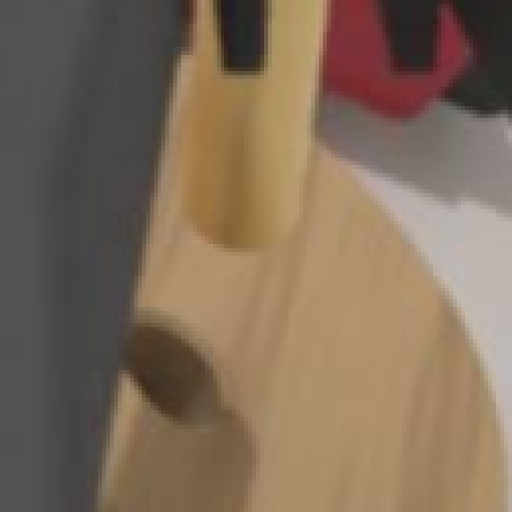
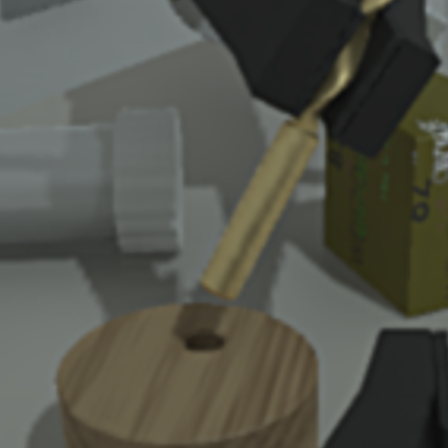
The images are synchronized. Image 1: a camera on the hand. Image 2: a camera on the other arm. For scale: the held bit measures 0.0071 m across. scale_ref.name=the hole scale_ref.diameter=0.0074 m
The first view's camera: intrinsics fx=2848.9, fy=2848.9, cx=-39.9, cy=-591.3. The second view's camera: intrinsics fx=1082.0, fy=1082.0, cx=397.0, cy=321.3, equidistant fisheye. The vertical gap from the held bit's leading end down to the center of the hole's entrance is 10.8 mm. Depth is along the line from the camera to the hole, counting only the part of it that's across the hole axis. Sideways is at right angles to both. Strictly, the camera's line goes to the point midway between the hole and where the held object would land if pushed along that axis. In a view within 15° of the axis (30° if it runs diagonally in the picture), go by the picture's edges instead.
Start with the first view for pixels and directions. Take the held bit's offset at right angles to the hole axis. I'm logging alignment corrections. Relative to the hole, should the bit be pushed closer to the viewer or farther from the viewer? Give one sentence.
It should be pushed closer to the viewer.
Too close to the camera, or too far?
Too far.
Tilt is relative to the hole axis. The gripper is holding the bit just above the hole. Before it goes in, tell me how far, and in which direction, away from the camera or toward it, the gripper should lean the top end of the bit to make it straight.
27.4 degrees, away from the camera
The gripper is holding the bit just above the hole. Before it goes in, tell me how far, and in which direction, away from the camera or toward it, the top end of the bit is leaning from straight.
27.4 degrees, toward the camera
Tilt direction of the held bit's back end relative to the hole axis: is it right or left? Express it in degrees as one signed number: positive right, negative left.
-19.2
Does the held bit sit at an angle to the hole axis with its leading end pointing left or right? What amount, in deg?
19.2 degrees right
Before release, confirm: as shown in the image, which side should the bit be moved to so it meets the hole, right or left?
Right
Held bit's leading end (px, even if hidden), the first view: [240, 208]
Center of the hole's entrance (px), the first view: [176, 369]
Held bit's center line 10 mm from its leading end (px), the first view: [251, 104]
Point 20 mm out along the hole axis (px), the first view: [367, 156]
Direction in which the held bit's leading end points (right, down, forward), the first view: [0.00, 0.77, 0.64]
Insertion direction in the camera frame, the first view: [-0.52, 0.75, 0.41]
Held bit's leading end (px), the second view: [216, 292]
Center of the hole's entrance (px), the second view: [204, 340]
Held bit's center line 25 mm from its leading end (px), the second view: [284, 162]
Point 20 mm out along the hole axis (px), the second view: [198, 237]
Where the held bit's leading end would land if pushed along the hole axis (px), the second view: [218, 346]
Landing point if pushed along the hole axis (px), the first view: [141, 319]
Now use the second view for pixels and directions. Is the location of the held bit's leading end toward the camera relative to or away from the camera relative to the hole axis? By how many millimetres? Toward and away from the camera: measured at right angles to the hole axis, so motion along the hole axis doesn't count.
2.6 mm toward
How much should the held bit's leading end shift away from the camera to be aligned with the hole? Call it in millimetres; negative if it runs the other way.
+2.6
